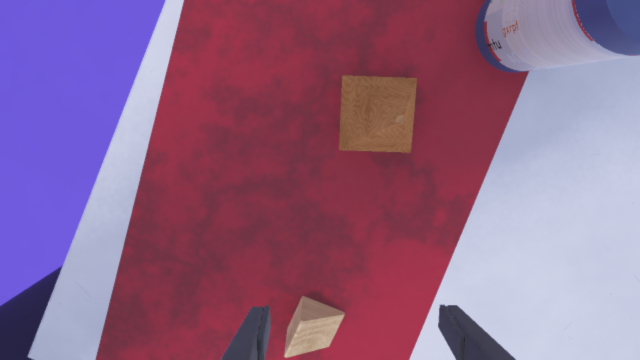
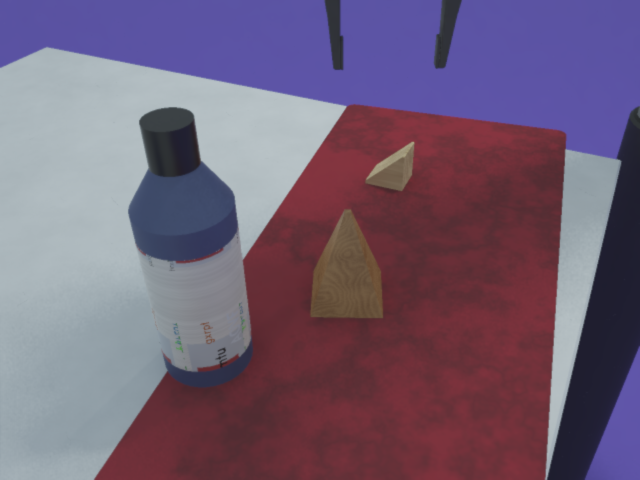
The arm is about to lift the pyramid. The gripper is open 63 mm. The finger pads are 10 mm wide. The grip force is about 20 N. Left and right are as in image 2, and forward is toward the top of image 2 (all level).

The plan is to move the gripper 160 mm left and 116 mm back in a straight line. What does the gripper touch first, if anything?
The bottle
